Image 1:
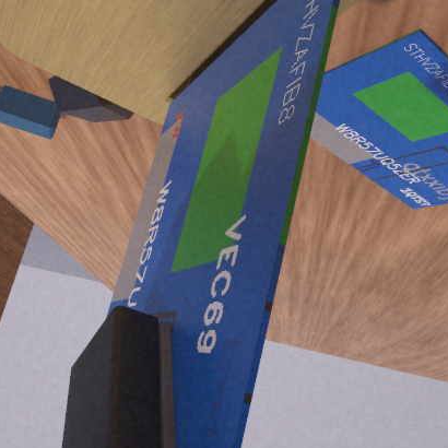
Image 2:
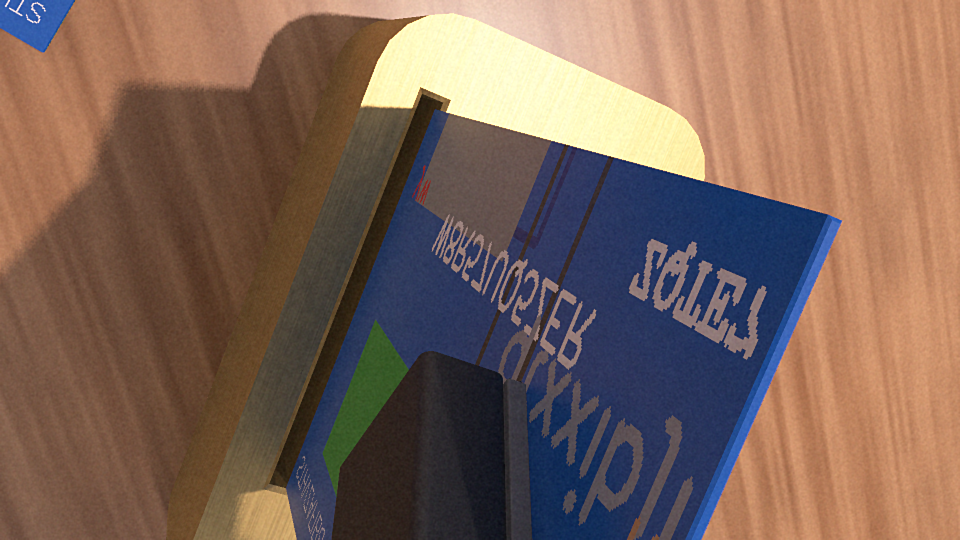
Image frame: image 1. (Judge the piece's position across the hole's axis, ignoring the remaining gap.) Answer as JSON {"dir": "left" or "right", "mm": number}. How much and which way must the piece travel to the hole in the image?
{"dir": "right", "mm": 0.6}
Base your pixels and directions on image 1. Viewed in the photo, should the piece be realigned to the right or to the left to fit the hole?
Right
